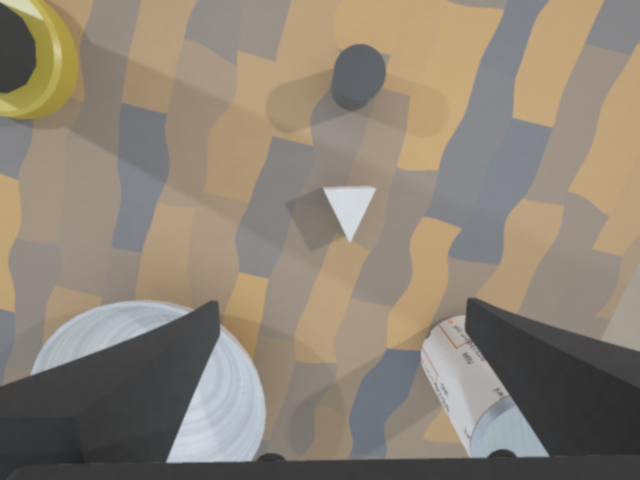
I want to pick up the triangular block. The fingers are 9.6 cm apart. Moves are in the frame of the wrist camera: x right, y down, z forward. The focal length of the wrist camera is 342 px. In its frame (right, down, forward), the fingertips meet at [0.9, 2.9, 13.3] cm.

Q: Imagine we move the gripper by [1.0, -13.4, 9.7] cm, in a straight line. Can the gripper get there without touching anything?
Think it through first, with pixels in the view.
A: Path of the gripper's tip: [343, 315] to [348, 84]
Height above the table: 15.9 cm to 3.4 cm
Nothing is in the way.
Answer: Yes.
